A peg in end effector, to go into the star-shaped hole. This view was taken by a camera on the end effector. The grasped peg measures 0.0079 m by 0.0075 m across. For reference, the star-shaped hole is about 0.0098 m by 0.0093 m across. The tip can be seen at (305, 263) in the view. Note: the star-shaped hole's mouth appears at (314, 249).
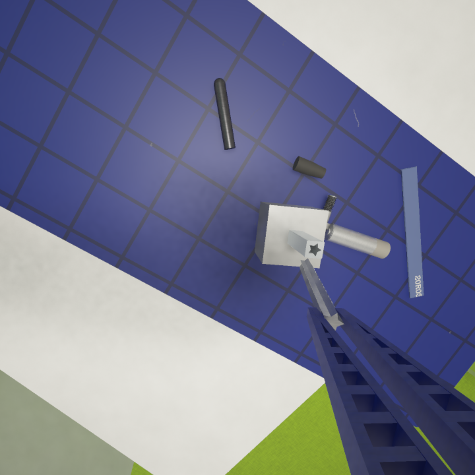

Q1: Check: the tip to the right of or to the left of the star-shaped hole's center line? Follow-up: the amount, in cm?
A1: Left, 1.42 cm
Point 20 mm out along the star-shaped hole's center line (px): (326, 256)
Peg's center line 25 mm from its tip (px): (311, 276)
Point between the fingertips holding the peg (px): (325, 312)
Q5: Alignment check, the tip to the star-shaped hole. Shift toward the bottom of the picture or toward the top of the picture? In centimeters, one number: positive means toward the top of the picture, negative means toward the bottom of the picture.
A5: 0.38
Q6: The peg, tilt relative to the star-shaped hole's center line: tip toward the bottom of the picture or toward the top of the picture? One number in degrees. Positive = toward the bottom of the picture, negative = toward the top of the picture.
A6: 1
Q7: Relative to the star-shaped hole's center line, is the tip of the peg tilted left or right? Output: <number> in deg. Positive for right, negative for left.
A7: 12
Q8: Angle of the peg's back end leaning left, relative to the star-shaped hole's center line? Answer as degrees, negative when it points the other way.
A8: 12
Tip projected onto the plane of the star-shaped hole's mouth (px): (294, 255)
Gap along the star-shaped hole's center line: 2.17 cm
